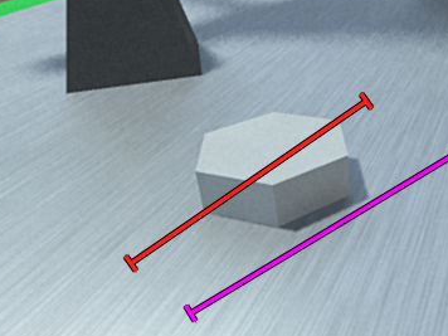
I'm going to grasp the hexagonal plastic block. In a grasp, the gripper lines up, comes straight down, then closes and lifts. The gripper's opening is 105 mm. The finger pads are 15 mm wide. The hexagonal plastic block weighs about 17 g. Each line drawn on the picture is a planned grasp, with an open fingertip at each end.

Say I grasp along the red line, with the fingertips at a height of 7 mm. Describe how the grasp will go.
It's held firmly, and lifts cleanly.
